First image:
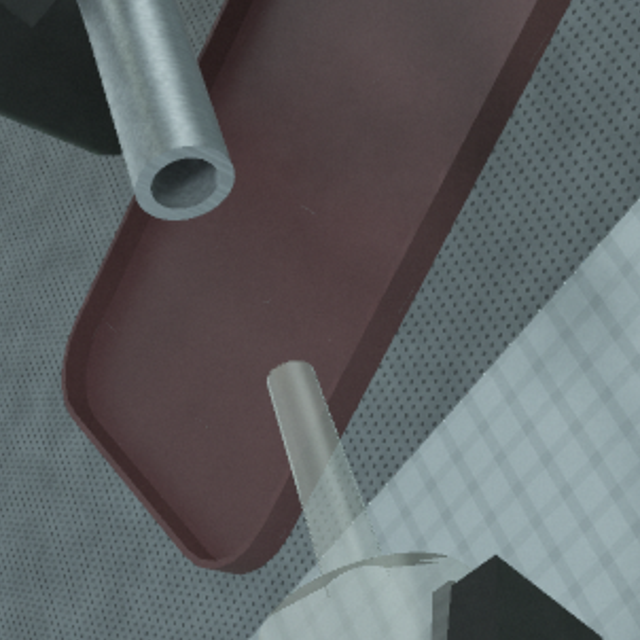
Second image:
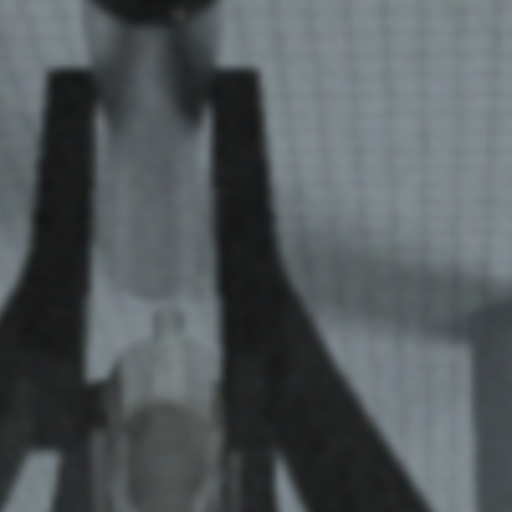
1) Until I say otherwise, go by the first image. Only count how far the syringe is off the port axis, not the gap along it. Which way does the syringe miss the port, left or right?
right
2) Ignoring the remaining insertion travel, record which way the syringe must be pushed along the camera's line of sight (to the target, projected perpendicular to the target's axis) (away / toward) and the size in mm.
Toward, 1.6 mm
